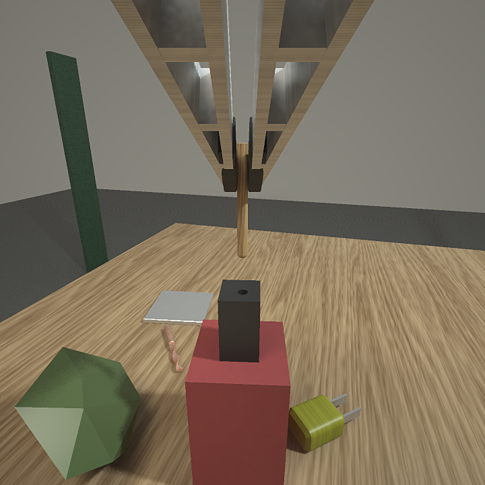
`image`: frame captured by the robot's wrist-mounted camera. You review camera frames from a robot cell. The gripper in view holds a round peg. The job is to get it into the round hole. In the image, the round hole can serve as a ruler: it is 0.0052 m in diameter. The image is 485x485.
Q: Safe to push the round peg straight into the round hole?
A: Yes. It's lined up and straight, so slide it straight in.
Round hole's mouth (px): (242, 292)
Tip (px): (242, 257)
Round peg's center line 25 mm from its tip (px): (242, 206)
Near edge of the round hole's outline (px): (242, 294)
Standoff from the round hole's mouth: 18.3 mm
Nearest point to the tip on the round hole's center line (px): (242, 257)
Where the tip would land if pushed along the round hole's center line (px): (242, 291)
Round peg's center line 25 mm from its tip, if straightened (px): (242, 206)
